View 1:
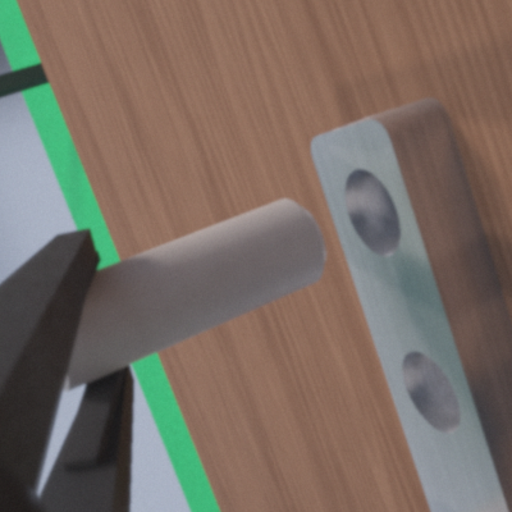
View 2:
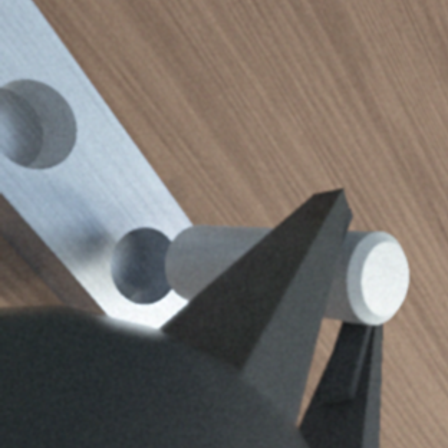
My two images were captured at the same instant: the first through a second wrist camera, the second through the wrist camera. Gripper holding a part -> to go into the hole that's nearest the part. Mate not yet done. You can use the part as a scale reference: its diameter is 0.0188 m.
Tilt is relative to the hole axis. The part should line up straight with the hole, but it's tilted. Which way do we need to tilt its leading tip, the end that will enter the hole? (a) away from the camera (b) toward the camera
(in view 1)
b
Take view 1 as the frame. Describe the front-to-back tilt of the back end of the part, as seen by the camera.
Leaning toward the camera
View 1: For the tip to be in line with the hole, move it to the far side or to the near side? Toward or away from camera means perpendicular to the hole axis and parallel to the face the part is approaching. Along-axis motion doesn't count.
near side
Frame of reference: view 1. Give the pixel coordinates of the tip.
(304, 238)
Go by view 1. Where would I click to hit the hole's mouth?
(371, 213)
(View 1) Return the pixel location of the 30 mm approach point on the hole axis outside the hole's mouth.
(250, 263)
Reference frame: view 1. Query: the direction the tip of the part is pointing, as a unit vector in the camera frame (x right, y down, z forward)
[0.85, -0.36, 0.39]
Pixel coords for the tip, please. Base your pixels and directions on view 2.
(193, 263)
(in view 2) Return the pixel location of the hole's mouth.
(146, 266)
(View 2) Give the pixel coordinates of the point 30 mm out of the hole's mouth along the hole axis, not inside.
(230, 265)
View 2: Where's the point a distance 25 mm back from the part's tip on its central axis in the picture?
(265, 269)
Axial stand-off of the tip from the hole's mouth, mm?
16 mm
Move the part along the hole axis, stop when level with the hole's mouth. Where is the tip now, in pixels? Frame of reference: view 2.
(150, 263)
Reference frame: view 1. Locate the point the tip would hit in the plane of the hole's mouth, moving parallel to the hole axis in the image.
(367, 212)
